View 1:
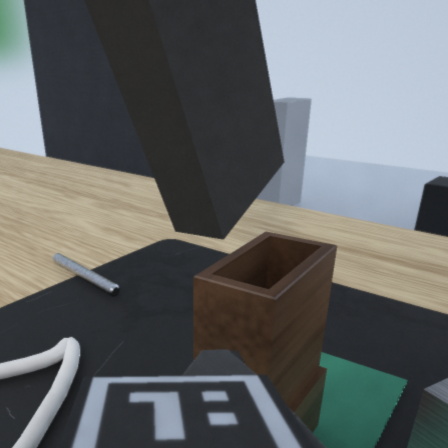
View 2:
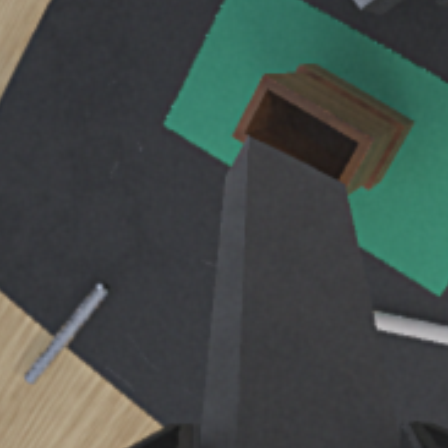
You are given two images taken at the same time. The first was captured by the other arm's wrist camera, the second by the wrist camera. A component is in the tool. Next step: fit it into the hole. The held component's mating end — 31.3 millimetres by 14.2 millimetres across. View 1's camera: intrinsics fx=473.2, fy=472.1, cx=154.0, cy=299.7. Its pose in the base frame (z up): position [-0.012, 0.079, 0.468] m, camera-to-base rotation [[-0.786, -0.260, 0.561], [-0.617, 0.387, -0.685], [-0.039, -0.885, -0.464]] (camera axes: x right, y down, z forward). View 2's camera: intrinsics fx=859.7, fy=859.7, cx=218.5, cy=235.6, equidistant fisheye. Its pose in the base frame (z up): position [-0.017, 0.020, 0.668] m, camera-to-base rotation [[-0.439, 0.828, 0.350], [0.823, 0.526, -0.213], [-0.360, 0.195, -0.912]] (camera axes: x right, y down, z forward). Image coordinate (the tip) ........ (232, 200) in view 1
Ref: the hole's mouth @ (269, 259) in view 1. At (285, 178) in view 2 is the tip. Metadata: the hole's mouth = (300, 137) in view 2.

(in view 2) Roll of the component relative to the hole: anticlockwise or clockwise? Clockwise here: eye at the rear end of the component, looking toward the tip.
Clockwise
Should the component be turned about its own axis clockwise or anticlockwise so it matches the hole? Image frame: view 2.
Anticlockwise
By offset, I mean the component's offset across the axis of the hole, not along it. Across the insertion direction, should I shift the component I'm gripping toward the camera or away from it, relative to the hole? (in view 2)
I should shift it toward the camera.
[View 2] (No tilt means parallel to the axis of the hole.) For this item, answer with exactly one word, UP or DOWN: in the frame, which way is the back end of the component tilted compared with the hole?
DOWN
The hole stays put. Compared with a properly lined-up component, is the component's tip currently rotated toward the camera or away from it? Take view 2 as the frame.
The tip is rotated 11° away from the camera.
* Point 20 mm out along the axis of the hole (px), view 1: (275, 184)
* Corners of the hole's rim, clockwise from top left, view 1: (211, 274), (270, 235), (321, 246), (268, 289)
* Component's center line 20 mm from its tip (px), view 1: (212, 128)
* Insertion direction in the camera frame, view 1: [0.04, 0.88, 0.46]
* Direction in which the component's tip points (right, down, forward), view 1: [0.33, 0.68, 0.65]
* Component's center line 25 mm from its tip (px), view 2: (287, 215)
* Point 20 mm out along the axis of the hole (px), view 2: (281, 143)
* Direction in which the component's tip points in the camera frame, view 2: [0.04, -0.44, 0.89]
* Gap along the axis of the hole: 16 mm
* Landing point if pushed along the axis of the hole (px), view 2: (300, 171)
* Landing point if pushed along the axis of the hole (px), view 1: (230, 257)
